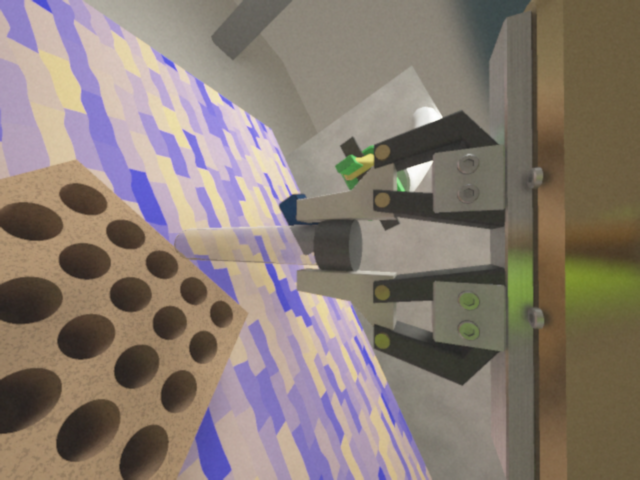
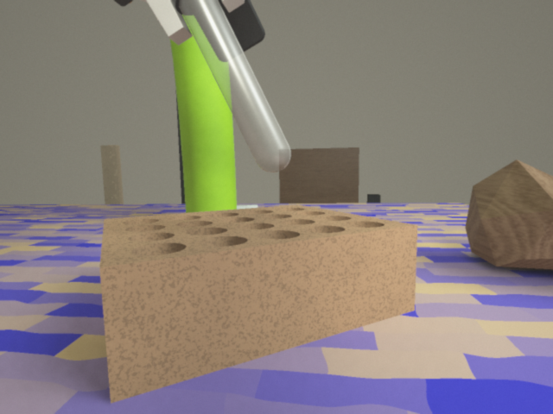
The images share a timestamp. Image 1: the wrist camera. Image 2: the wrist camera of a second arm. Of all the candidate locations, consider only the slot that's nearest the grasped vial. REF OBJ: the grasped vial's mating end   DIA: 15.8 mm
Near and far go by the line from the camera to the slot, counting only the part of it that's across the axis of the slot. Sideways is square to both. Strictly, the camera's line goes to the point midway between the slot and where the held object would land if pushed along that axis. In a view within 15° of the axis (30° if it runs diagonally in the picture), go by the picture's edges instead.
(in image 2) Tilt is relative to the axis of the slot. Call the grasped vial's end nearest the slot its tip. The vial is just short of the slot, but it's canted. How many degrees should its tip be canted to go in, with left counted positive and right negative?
+25.4°

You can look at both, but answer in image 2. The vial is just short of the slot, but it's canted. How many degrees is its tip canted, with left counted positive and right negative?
-25.4°

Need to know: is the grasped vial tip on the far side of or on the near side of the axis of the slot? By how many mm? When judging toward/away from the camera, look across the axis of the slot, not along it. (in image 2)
6 mm to the far side

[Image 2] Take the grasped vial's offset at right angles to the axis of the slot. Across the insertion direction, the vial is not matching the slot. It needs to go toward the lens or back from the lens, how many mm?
Toward the lens, 6 mm.

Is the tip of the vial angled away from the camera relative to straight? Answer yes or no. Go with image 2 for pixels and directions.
no

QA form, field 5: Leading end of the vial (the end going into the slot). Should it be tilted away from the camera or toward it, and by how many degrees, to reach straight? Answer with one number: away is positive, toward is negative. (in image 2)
3.6°
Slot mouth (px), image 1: (162, 264)
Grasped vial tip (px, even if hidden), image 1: (181, 244)
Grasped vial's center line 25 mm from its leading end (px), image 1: (217, 244)
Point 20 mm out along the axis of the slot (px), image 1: (184, 250)
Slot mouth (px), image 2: (278, 234)
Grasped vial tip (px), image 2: (280, 170)
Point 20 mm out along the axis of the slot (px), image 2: (277, 187)
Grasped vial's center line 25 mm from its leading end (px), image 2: (254, 117)
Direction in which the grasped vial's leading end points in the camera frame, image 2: [0.44, 0.90, 0.04]
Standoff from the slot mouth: 27 mm
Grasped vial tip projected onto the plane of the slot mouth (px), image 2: (281, 231)
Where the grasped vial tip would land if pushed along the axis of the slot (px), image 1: (152, 264)
